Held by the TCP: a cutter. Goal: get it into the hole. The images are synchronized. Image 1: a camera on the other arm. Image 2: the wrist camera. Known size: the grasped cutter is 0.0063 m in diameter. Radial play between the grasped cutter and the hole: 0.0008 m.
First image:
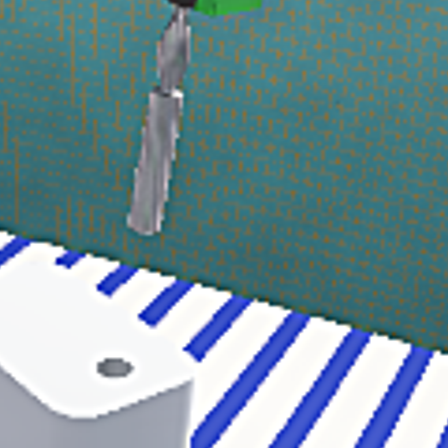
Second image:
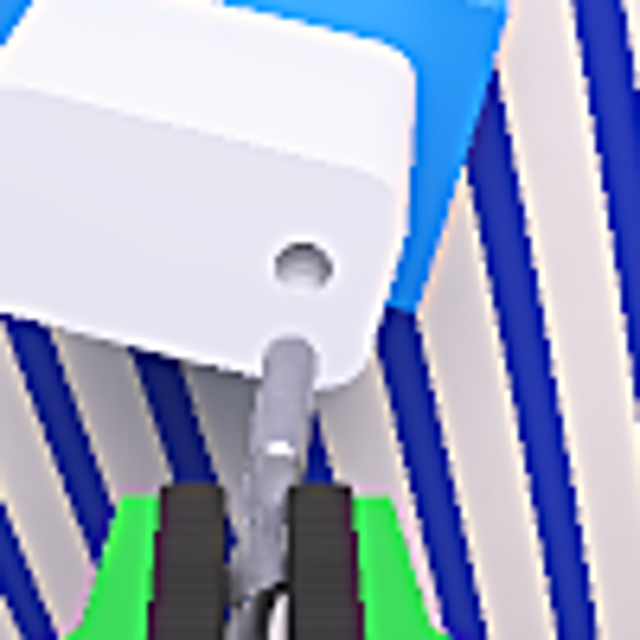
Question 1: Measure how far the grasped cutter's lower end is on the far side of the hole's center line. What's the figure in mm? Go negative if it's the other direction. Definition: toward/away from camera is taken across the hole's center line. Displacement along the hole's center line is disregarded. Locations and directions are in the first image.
3.4

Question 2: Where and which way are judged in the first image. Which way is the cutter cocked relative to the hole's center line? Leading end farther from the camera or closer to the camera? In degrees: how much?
5 degrees closer

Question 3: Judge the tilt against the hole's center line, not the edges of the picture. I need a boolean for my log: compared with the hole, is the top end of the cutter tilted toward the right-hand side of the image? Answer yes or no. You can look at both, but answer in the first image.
yes

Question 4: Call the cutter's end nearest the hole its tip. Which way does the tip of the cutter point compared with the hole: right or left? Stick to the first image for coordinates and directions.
Left
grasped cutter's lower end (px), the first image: (143, 229)
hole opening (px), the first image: (114, 368)
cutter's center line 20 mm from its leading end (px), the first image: (160, 131)
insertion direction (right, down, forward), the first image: [0.03, 0.86, 0.51]
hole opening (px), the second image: (302, 268)
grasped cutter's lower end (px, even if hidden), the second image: (290, 356)
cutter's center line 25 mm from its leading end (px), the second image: (277, 457)
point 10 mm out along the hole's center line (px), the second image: (295, 306)
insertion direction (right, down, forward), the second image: [0.12, -0.46, 0.88]
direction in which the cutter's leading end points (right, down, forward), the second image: [0.08, -0.33, 0.94]
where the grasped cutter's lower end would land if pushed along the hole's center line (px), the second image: (313, 233)
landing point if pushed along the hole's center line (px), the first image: (136, 360)
